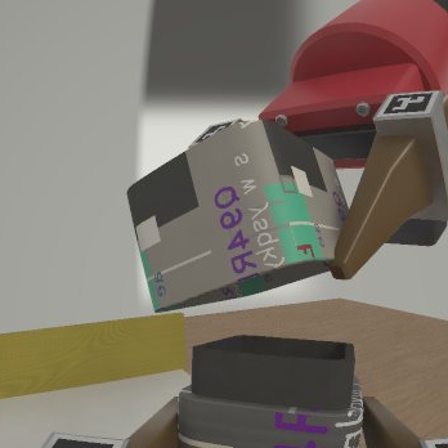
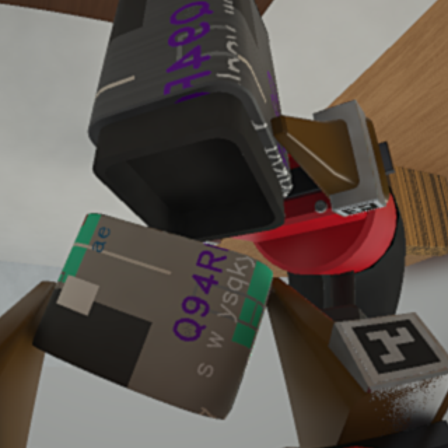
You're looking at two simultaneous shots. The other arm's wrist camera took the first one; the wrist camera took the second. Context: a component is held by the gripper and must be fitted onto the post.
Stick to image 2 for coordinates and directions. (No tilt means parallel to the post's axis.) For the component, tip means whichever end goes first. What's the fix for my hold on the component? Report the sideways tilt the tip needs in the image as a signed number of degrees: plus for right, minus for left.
-17°
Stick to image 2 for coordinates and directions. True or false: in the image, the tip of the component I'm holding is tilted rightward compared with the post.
True
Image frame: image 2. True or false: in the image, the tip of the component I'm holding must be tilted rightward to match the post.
False
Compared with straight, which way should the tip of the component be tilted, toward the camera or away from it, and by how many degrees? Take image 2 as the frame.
Away from the camera, 10°
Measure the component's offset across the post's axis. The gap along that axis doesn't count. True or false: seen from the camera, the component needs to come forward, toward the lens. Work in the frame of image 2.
True
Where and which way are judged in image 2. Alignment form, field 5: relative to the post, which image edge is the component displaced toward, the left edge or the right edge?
Left edge
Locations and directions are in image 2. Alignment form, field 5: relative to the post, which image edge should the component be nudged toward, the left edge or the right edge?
Right edge
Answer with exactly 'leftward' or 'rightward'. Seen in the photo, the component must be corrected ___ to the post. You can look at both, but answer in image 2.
rightward
